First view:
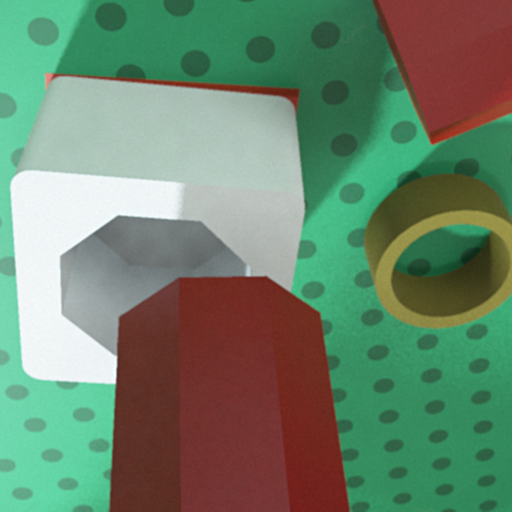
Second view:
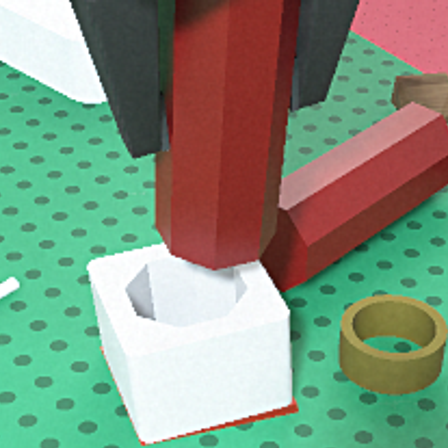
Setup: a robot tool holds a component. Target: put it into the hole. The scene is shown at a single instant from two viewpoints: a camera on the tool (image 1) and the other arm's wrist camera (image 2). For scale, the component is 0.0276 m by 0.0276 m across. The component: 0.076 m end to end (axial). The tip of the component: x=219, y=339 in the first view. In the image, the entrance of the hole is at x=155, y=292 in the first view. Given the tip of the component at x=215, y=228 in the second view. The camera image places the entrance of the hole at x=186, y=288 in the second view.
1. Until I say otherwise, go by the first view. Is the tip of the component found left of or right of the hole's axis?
right
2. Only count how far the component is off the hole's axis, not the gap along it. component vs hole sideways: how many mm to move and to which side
10 mm, left
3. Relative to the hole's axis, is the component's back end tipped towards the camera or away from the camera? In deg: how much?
9.4° away
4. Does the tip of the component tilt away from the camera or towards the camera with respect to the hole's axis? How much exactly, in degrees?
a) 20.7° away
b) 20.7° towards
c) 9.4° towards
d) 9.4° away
c
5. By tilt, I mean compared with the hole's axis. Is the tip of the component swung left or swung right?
It's swung left.
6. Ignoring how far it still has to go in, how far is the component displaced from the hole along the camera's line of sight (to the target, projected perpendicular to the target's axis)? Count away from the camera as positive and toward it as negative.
-4 mm
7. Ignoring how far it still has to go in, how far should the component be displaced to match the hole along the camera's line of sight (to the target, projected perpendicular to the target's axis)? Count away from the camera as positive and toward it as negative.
+4 mm
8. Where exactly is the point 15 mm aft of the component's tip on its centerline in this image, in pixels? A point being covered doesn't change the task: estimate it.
x=224, y=433
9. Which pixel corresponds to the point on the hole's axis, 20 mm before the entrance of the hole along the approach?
x=143, y=389
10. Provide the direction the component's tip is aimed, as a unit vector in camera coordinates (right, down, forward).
[-0.09, -0.72, 0.69]
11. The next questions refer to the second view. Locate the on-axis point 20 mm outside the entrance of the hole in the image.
x=178, y=220
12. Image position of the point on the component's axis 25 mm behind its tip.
x=220, y=145
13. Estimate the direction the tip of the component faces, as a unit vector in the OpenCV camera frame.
[-0.11, 0.57, 0.81]
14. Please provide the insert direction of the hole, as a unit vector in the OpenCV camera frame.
[0.01, 0.67, 0.74]
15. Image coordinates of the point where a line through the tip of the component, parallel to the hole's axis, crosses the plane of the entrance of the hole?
x=219, y=271
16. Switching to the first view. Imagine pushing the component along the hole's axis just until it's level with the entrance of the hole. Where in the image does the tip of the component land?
x=221, y=279
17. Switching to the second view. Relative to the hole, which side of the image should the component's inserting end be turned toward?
Right
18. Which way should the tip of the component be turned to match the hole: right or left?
Right
